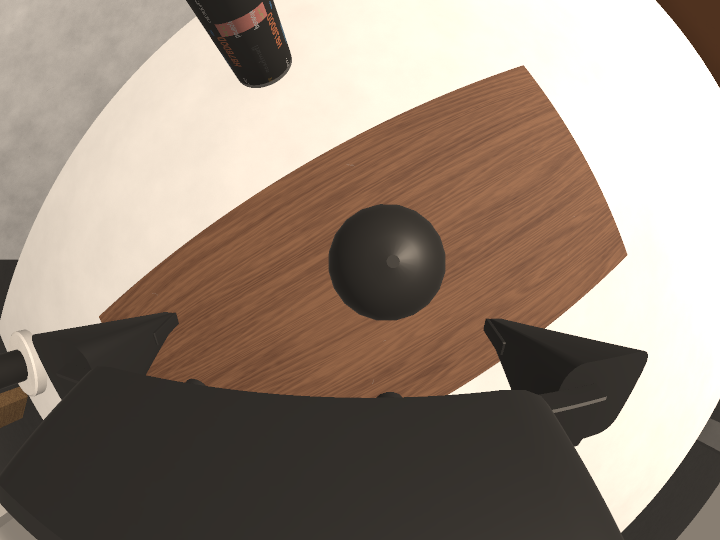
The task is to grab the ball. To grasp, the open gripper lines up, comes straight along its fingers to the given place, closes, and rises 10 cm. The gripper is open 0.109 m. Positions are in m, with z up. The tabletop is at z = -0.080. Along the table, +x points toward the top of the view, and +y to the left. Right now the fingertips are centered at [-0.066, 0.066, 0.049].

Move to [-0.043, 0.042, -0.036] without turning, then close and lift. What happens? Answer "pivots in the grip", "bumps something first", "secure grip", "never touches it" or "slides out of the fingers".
secure grip

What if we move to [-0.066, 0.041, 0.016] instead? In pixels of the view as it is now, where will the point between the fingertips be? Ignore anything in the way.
[389, 310]

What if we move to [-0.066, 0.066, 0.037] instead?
[326, 319]

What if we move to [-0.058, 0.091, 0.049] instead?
[250, 301]

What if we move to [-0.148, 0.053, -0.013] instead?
[361, 441]

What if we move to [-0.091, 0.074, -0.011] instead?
[323, 349]

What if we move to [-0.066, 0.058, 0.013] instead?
[351, 309]

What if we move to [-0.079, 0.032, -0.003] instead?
[404, 331]
